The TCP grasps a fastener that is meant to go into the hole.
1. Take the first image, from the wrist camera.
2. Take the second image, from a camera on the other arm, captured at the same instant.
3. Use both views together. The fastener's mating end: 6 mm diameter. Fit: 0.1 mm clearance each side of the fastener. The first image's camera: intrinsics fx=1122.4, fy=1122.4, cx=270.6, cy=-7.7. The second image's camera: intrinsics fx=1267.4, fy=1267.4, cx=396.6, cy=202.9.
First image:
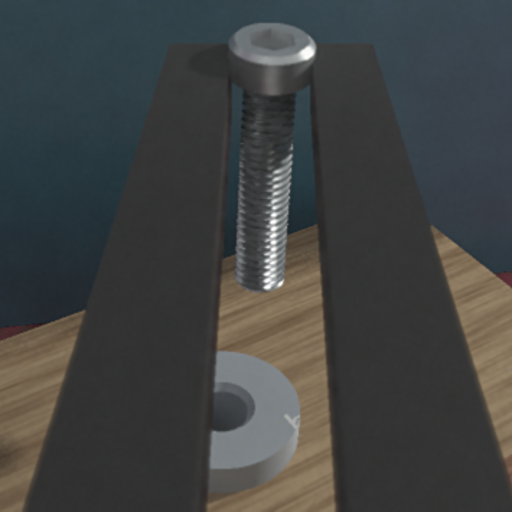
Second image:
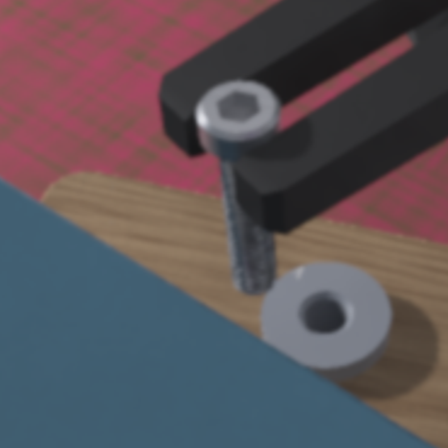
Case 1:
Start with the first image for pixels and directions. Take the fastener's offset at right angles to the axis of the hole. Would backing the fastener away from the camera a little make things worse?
Yes
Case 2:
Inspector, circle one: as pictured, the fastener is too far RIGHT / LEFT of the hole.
Right
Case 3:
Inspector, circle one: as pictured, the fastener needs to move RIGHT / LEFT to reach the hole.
Left
